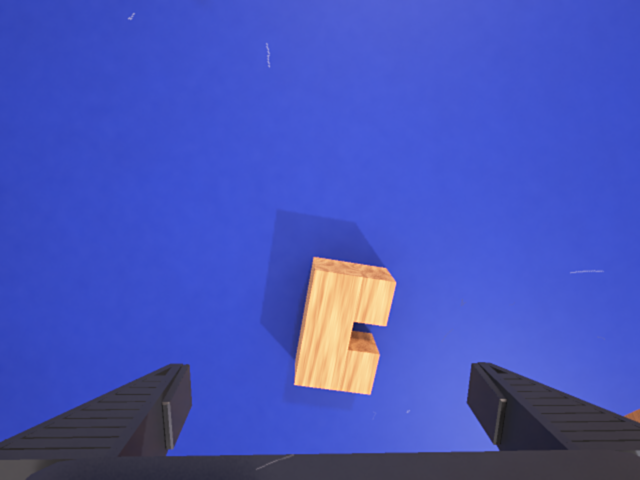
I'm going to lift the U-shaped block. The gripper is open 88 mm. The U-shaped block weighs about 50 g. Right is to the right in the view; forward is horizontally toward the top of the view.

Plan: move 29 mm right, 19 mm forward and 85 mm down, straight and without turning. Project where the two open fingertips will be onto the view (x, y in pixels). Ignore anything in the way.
[291, 253] and [458, 255]

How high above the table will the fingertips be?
41 mm

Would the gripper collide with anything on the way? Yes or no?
No
